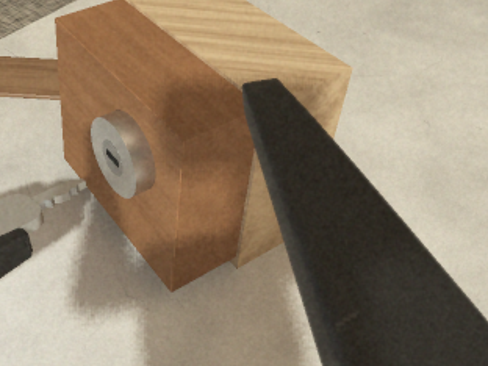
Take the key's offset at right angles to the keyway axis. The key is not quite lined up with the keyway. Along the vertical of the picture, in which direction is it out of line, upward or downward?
Downward
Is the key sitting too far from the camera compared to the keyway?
Yes
